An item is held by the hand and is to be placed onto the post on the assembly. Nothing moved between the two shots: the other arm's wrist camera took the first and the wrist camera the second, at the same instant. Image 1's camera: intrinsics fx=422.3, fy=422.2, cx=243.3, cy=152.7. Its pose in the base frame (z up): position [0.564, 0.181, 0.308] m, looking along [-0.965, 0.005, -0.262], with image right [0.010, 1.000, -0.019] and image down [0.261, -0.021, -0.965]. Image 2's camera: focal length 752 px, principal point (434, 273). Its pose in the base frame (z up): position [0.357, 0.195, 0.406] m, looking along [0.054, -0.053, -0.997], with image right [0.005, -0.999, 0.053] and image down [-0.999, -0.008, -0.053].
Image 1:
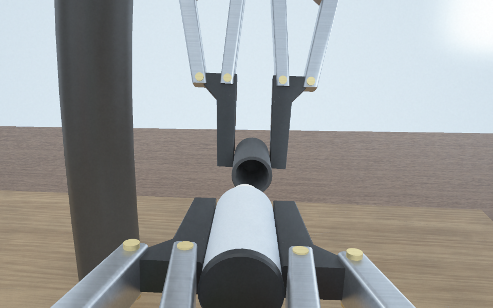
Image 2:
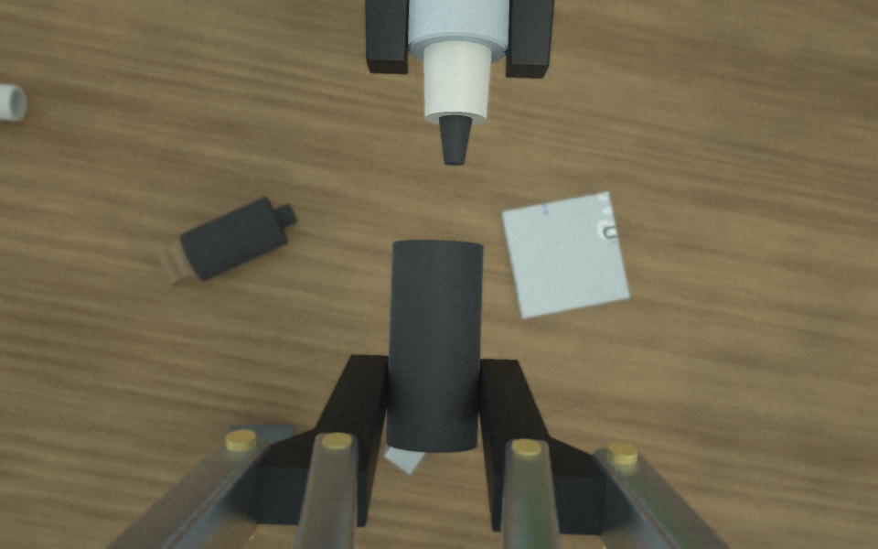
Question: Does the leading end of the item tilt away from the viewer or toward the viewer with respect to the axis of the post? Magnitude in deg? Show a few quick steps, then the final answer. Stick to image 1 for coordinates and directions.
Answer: Leading end at (251, 175)
30 mm back along its center line: (251, 159)
If it were straight, that would be at (251, 159)
The difference has a component of 0.0 px away from the viewer
At about 1.76 px/mm, that's 0.0 / 1.76 = 0.0 mm
Its back end leans asin(0.0 / 30) = 0° that way
So: 0°
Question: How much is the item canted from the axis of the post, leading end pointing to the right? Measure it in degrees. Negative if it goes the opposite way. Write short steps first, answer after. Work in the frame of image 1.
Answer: Leading end at (251, 175)
30 mm back along its center line: (251, 159)
If it were straight, that would be at (251, 159)
The difference has a component of 0.0 px to the left
At about 1.83 px/mm, that's 0.0 / 1.83 = 0.0 mm
Its back end leans asin(0.0 / 30) = 0° that way
So: 0
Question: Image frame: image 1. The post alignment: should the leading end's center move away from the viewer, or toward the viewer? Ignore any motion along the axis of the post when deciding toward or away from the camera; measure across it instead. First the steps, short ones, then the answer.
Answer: Image 1: leading end at (251, 175), post at (245, 191)
Image 2: leading end at (438, 243), post at (454, 163)
Let g be the gap along the axis, d the offset away from image 1's camera, and s the offset to the right in image 1
s ≈ 3.0 mm
In image 1 it looks 7.5 mm out along the axis: 0.33 g - 0.94 d + 0.02 s = 7.5
In image 2 it looks 17.1 mm out along the axis: 0.98 g + 0.18 d - 0.01 s = 17.1
Solving: g = 17.8 mm, d = -1.7 mm
So: Away
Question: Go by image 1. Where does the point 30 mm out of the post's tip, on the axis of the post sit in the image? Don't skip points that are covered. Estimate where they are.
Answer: (245, 171)
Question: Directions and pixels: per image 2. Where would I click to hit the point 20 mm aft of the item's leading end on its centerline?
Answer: (435, 336)
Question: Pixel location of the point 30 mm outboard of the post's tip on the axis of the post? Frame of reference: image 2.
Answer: (449, 301)
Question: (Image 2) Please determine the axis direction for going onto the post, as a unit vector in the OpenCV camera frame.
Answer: [0.03, -1.00, 0.04]
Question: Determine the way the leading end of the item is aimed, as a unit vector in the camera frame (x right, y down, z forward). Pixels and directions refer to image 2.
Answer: [0.03, -1.00, 0.04]
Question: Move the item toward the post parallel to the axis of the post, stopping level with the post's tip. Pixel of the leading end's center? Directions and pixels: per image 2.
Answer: (440, 161)
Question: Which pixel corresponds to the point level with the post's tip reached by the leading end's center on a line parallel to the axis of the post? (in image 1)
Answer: (251, 187)
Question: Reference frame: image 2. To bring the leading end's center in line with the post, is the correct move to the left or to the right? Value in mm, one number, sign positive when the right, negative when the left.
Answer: 2.9
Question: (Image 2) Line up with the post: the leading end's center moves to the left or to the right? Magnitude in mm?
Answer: 2.9 mm right
